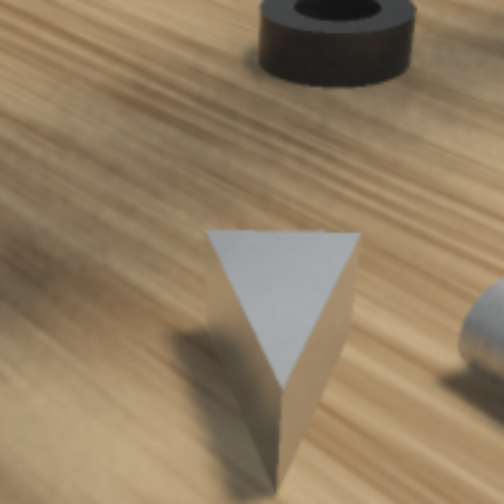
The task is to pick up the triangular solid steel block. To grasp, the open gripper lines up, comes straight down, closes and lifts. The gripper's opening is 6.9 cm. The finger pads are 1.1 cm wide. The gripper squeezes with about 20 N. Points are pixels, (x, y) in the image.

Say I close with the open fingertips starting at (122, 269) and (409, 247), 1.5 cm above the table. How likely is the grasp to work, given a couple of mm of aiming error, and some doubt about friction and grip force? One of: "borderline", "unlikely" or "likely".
unlikely
